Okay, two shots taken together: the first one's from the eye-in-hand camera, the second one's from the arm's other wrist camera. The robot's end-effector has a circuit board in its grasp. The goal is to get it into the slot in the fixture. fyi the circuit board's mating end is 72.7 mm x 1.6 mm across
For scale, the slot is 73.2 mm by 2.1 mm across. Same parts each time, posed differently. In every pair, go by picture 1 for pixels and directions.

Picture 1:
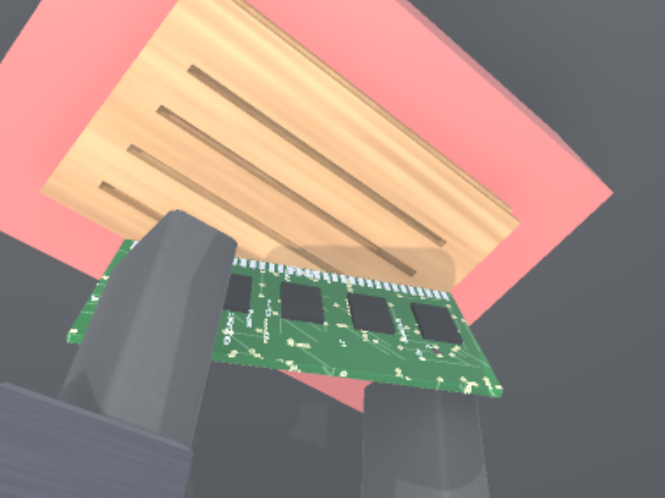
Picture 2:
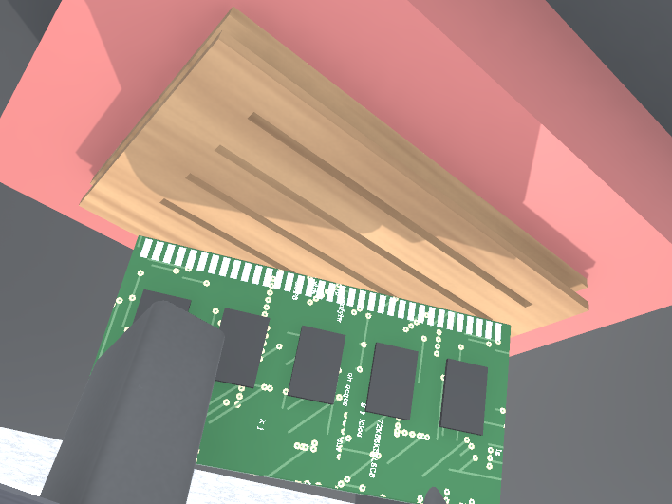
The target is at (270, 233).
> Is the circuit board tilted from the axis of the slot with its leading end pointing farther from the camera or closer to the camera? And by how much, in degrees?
farther, 10.2°
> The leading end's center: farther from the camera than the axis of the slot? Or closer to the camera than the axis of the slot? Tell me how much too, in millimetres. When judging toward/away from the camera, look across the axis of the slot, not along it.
farther, 2.2 mm
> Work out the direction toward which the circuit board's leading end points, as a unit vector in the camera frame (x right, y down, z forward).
[-0.16, -0.29, 0.94]

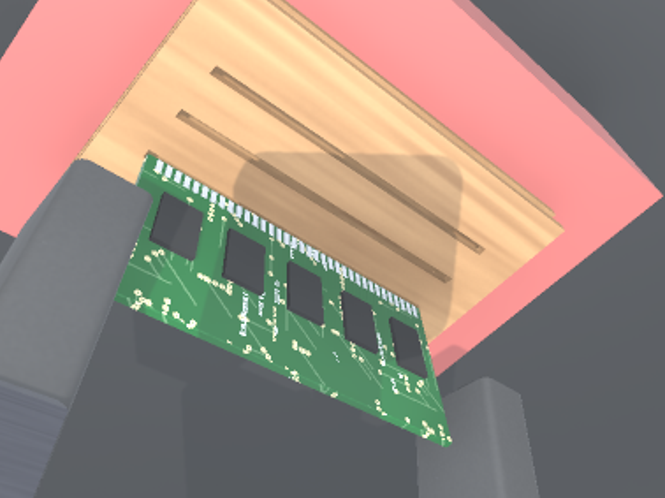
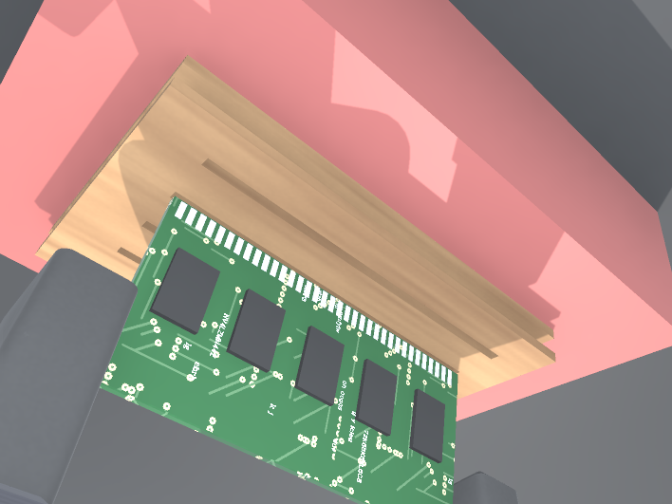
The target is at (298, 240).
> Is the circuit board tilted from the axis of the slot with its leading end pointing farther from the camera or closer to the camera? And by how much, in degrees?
0.0°
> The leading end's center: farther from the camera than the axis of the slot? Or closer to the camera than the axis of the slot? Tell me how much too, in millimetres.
0.0 mm
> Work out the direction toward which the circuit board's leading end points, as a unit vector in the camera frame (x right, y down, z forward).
[-0.13, -0.54, 0.83]

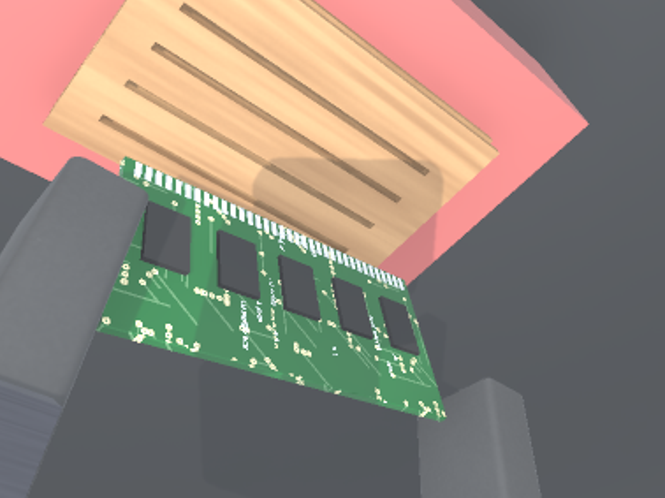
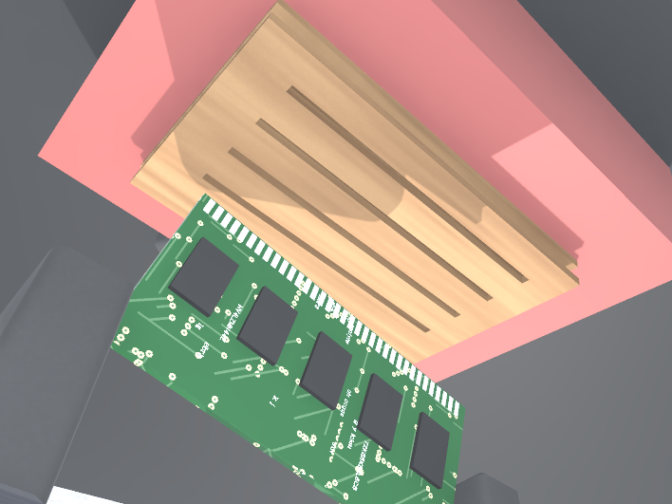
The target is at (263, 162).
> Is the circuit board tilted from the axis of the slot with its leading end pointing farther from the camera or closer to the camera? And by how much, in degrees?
closer, 6.0°
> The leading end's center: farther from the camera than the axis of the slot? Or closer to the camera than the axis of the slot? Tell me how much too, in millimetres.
closer, 1.4 mm
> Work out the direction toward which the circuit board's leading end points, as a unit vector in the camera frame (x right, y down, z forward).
[-0.22, -0.65, 0.73]

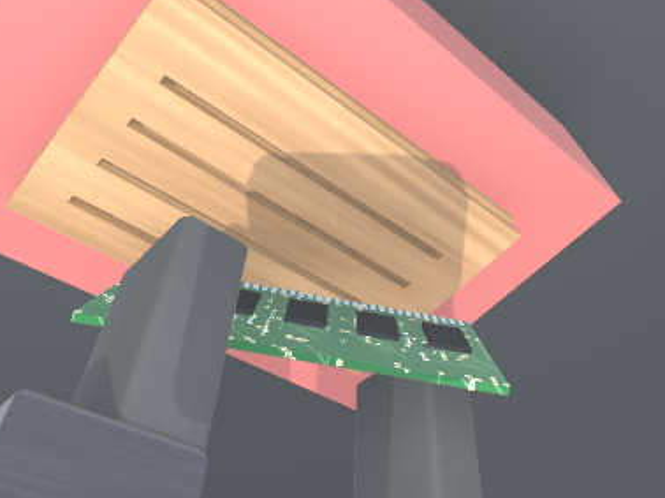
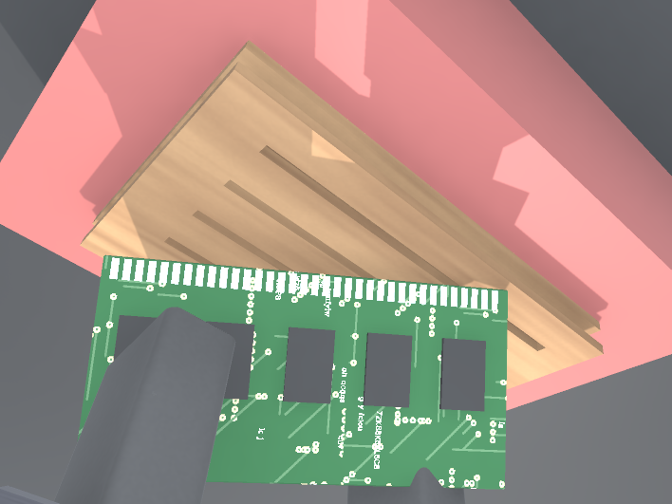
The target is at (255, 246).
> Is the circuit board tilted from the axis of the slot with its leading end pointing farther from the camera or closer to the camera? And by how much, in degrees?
farther, 29.6°
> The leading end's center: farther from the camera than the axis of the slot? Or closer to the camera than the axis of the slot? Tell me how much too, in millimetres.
farther, 9.1 mm
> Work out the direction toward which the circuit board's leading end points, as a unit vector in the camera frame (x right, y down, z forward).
[-0.06, -0.05, 1.00]
